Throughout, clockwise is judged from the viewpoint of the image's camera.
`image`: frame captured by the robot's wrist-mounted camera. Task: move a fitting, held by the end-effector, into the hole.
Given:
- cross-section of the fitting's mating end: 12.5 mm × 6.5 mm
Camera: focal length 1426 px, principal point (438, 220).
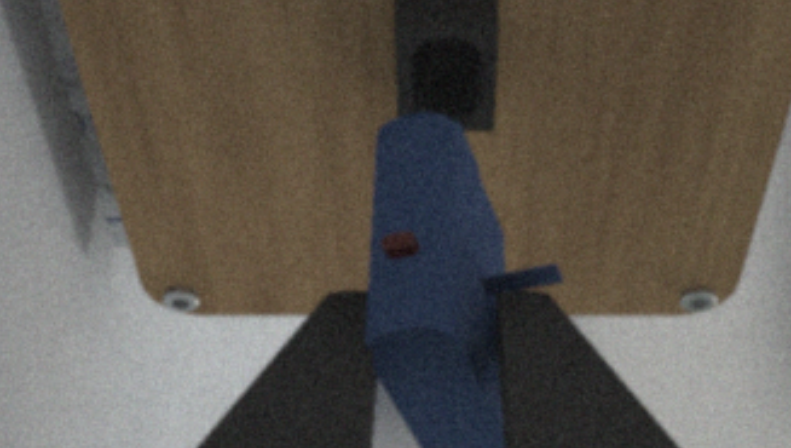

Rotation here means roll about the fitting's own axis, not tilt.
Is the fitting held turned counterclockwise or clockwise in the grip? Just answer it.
counterclockwise
